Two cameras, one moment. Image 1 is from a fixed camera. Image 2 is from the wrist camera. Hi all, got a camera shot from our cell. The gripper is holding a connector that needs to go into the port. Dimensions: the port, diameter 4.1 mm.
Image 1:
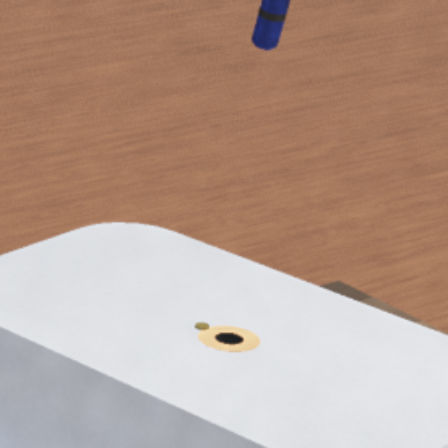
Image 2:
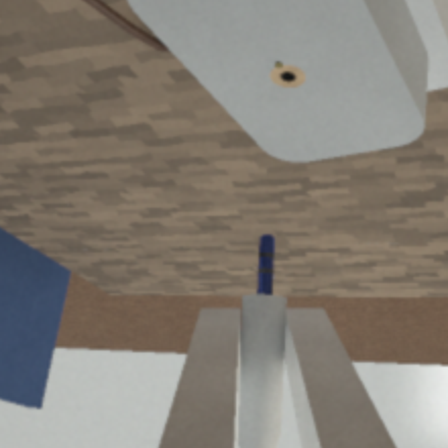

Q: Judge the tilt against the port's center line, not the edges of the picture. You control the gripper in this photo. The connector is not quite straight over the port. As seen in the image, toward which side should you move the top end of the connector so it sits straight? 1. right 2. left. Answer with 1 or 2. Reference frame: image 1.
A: 2

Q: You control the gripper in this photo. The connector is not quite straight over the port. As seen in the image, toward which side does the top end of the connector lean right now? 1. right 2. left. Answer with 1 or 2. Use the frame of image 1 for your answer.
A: 1

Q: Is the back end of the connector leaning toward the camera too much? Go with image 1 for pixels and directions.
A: Yes

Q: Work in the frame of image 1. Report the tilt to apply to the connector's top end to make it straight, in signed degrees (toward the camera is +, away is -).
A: -8°

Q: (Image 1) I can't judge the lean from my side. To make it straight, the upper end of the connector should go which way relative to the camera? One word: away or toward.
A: away
